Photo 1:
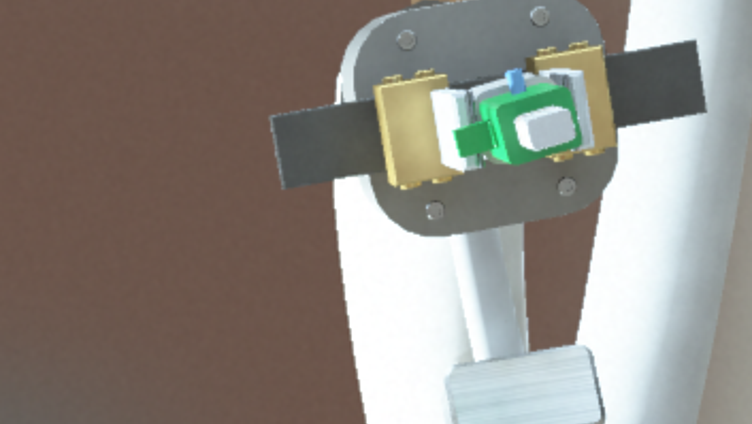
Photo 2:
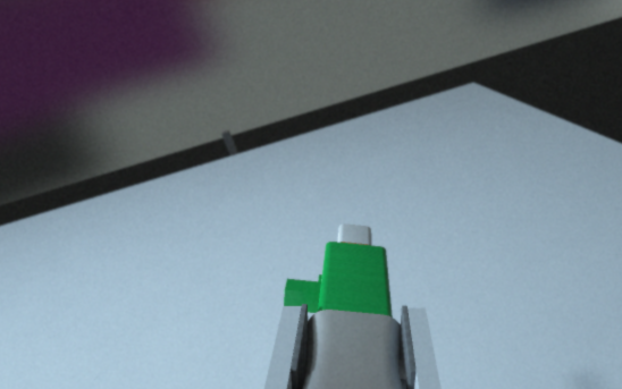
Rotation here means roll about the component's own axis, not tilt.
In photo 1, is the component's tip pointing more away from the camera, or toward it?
Toward
